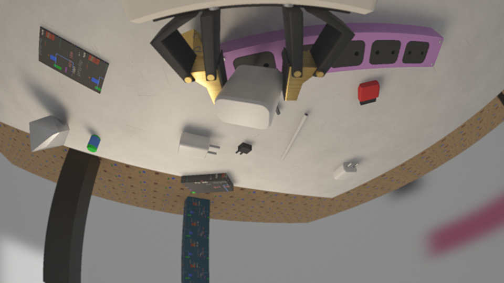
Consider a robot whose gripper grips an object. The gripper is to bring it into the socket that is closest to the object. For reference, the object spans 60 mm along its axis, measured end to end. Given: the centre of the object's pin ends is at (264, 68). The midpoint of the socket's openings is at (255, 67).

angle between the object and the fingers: 83.7°
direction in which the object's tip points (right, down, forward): [0.27, -0.76, 0.59]
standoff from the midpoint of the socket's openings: 5.5 mm
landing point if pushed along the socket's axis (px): (264, 64)
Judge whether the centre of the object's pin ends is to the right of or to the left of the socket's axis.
right
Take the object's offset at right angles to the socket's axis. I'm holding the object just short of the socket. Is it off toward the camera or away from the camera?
It's off toward the camera.
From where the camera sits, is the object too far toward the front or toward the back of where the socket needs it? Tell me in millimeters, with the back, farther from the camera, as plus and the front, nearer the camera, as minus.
-2.0 mm
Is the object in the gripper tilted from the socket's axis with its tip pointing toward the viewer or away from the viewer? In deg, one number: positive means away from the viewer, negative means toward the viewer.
7.0
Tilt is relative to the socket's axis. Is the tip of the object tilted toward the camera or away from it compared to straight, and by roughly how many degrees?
Away from the camera, 7.0°
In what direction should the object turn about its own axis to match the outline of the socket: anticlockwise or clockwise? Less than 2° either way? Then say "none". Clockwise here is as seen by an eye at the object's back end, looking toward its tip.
anticlockwise
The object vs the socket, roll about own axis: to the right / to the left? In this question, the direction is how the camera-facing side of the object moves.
right
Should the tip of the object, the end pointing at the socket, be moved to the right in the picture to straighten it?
No
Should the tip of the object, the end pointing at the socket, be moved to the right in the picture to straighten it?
No
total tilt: 19.0°
